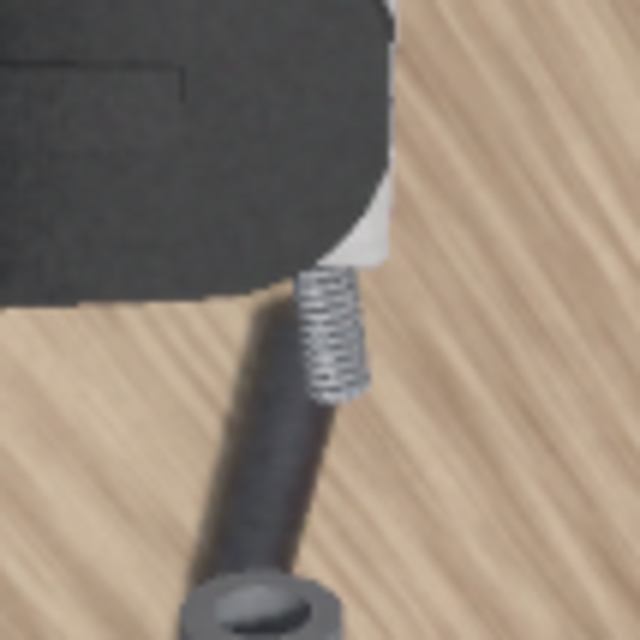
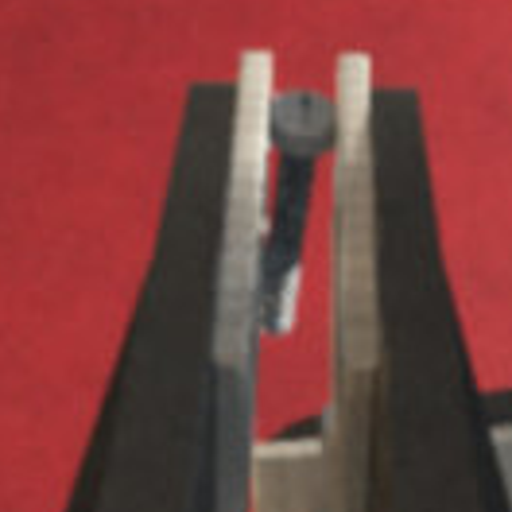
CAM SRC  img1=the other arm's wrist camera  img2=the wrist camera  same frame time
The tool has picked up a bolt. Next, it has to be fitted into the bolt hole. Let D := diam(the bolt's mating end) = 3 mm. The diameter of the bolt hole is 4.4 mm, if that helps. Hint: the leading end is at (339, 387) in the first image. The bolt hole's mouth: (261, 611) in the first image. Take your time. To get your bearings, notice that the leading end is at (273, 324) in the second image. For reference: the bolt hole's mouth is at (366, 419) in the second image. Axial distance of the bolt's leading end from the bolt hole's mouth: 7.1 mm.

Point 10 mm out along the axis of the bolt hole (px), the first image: (261, 402)
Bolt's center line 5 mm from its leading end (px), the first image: (326, 286)
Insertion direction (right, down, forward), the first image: [0.00, 0.81, 0.58]
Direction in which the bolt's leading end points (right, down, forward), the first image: [0.13, 0.76, 0.64]
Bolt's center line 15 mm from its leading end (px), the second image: (294, 180)
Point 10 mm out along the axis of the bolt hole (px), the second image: (373, 319)
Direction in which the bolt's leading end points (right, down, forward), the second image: [-0.14, 0.80, 0.58]
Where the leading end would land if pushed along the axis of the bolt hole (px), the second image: (271, 392)
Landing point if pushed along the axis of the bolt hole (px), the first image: (337, 528)

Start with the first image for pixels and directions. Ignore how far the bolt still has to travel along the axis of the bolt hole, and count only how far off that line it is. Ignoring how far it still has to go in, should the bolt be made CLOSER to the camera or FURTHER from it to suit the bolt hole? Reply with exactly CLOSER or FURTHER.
CLOSER

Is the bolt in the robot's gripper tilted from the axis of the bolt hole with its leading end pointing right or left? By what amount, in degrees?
7° right

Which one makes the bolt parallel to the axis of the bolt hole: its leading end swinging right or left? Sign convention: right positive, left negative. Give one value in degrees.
-7
